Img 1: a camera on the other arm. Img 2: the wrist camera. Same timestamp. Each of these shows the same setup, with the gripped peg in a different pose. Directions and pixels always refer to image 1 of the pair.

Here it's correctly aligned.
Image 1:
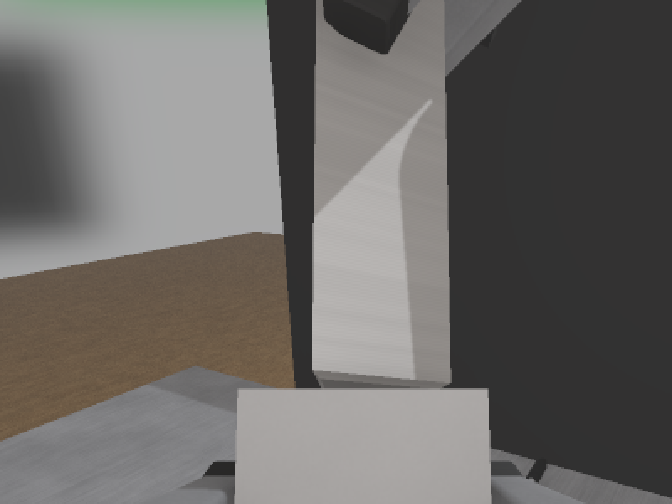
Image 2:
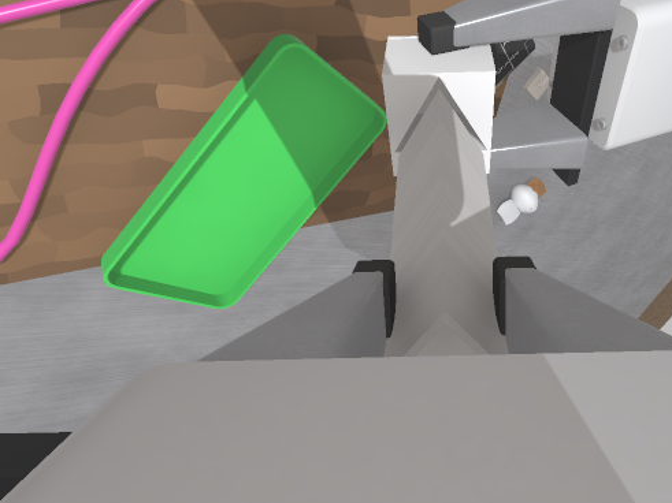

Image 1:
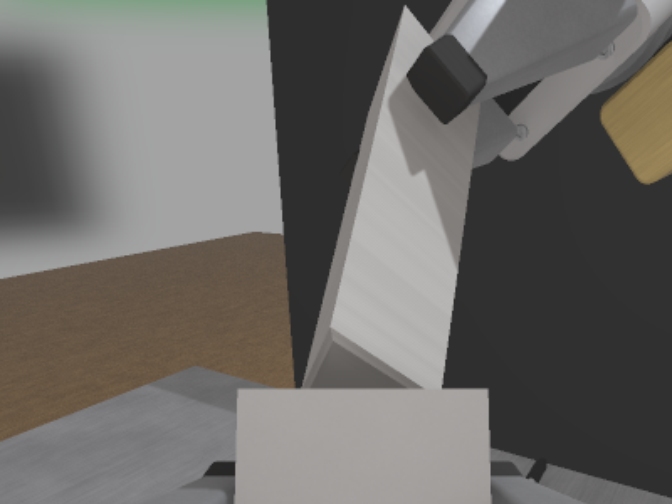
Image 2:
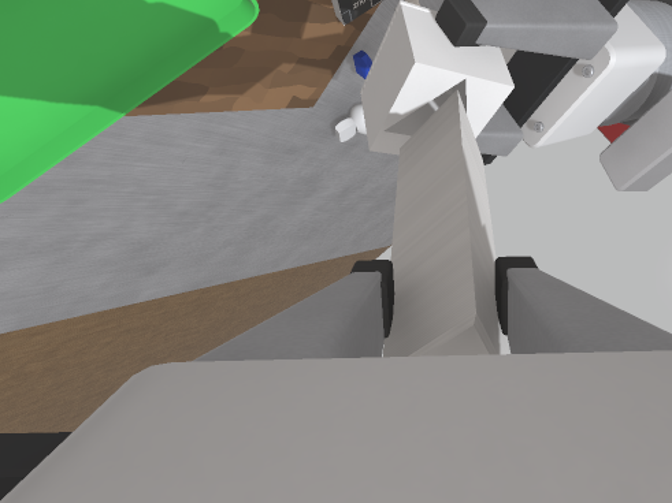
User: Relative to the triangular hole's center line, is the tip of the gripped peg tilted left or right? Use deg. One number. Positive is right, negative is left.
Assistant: -10

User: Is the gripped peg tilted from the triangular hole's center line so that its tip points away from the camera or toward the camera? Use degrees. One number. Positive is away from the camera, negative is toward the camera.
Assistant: -16

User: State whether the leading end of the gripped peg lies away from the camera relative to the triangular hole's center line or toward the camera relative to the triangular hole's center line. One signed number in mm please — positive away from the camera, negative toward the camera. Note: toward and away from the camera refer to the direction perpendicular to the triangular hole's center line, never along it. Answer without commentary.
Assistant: -2.8

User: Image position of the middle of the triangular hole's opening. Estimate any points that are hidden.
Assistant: (362, 401)

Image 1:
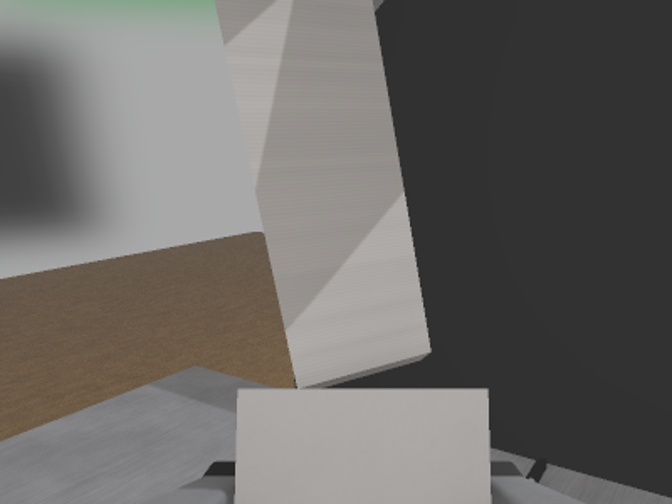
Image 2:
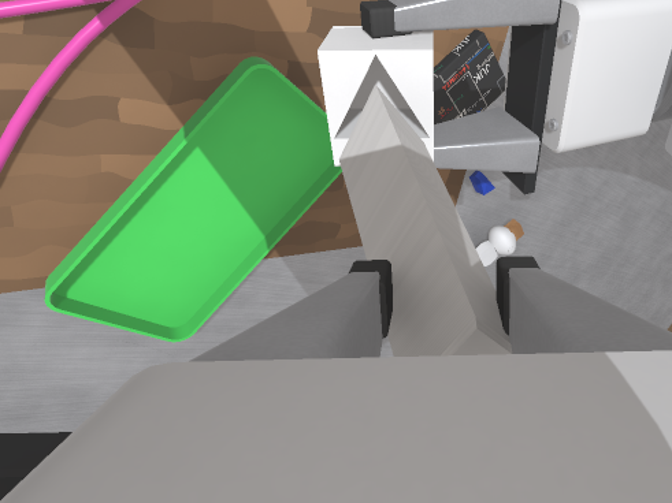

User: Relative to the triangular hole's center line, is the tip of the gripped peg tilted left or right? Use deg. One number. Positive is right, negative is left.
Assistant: 11

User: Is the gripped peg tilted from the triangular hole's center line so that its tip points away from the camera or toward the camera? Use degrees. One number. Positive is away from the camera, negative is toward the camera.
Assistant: 17

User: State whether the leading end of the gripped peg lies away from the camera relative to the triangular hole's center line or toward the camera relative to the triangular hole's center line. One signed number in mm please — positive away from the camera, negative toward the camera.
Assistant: 0.1

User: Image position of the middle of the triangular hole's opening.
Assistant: (362, 401)

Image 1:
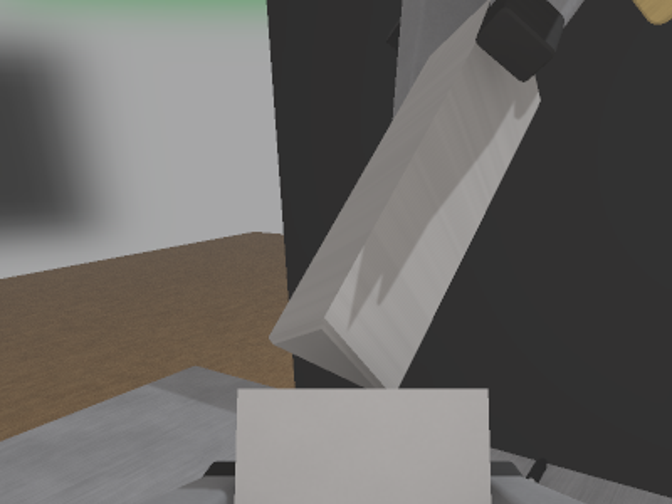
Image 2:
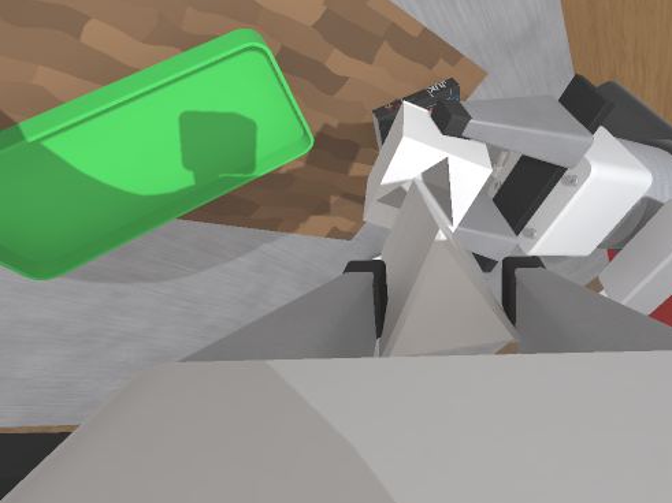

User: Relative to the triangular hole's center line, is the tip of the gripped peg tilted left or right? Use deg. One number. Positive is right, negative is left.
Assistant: -26

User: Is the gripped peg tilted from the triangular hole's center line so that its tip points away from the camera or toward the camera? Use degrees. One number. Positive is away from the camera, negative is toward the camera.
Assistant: -8

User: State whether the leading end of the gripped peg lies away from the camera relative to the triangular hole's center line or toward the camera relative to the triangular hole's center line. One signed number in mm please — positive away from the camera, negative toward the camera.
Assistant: 0.4

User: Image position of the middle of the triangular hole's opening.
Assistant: (362, 401)

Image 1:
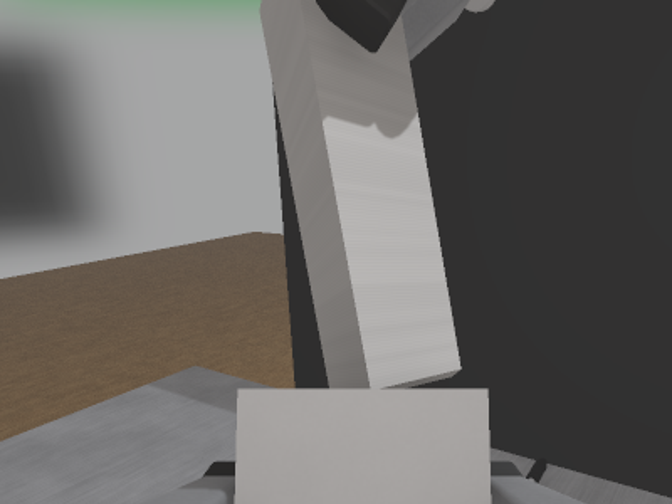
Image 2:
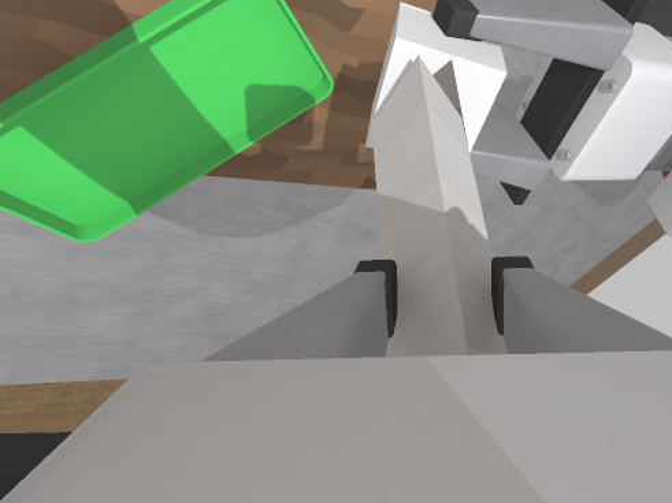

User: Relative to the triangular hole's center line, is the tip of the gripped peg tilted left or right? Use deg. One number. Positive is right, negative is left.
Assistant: 10

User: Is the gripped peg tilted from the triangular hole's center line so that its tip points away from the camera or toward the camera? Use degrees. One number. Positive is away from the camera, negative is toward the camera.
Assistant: 11

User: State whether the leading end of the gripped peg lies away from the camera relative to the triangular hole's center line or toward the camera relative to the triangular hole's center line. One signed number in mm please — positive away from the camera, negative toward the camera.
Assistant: 6.8

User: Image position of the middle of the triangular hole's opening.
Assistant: (362, 401)

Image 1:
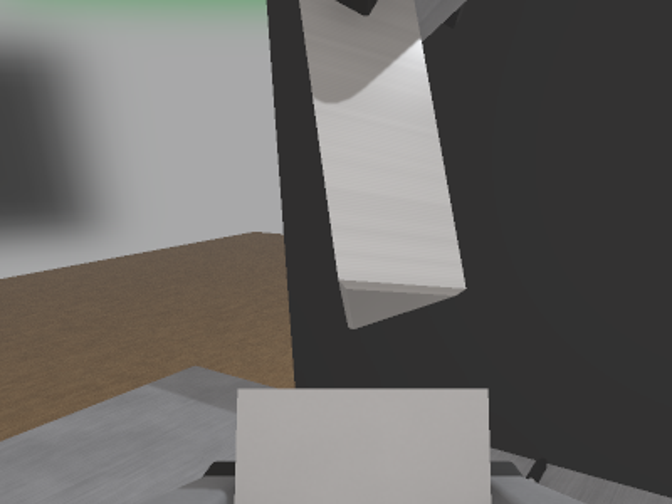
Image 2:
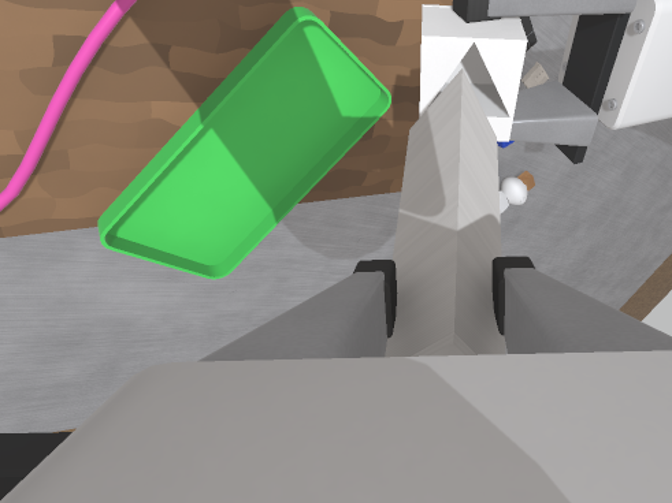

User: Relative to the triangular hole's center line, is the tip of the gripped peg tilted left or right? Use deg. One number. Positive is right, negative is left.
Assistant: 8

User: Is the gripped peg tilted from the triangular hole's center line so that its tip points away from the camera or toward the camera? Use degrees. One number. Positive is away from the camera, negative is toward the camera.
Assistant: -3

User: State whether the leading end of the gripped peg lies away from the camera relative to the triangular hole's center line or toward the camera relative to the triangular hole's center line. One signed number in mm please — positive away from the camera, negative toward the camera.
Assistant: 6.0

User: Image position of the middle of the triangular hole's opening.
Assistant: (362, 401)
